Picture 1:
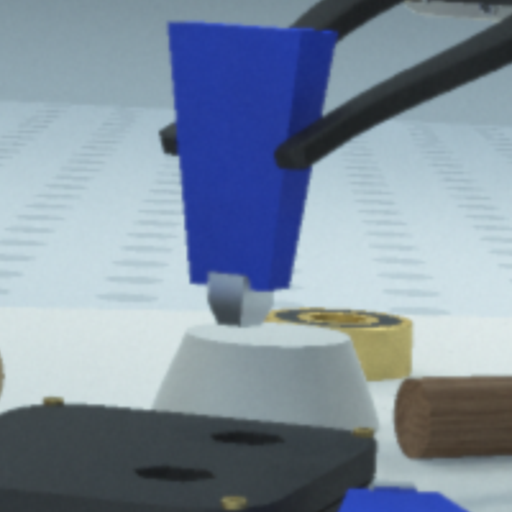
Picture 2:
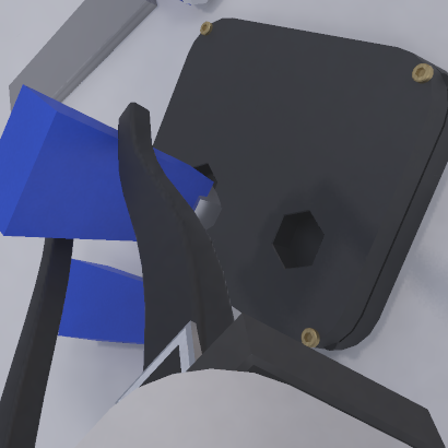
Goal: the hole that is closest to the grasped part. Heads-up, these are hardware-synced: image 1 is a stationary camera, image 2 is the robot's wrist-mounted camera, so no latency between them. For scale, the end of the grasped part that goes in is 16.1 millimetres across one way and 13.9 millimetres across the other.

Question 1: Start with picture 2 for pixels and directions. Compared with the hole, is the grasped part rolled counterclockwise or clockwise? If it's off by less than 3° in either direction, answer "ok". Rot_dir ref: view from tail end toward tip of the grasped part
Clockwise
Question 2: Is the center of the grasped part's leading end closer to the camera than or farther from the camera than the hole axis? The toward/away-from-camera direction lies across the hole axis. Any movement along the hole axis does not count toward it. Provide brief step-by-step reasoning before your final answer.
Picture 2: tip at [208, 209], hole at [296, 239]
Picture 1: tip at [237, 324], hole at [248, 437]
Let g be the gap along the axis, d the offset away from picture 2's camera, and s the offset downward in picture 2
s ≈ -1.7 mm
In picture 2 it looks 24.0 mm out along the axis: 0.64 g + 0.77 d = 24.0
In picture 1 it looks 23.9 mm out along the axis: 0.98 g - 0.18 d - 0.03 s = 23.9
Solving: g = 26.1 mm, d = 9.5 mm
Answer: Farther
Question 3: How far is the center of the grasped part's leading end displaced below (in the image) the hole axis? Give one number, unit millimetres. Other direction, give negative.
-1.7
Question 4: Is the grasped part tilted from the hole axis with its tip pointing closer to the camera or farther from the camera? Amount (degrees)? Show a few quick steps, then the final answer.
If it were straight, the grasped part would be seen about 47° from end-on
It's seen about 46° from end-on
Its tail end leans 47 - 46 = 1° closer to the camera, so its tip points farther from the camera
Answer: Farther, 1°
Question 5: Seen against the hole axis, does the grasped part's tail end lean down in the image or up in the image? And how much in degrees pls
Down, 1°
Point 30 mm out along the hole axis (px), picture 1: [253, 300]
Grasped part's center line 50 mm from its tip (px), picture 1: [250, 84]
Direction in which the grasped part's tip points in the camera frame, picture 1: [-0.06, 0.98, 0.19]
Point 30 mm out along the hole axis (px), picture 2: [220, 219]
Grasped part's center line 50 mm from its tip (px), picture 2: [57, 169]
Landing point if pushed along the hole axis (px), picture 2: [272, 226]
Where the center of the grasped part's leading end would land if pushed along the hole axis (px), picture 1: [233, 444]
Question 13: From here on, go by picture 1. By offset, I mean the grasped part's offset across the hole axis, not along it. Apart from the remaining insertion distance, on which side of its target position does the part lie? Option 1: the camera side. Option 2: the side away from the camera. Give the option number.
1
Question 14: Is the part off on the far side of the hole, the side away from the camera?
No
